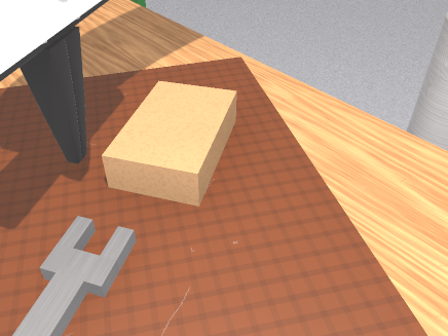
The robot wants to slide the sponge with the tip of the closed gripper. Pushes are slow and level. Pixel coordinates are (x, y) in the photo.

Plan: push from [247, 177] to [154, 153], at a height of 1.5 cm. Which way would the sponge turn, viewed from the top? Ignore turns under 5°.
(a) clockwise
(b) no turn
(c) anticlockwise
a
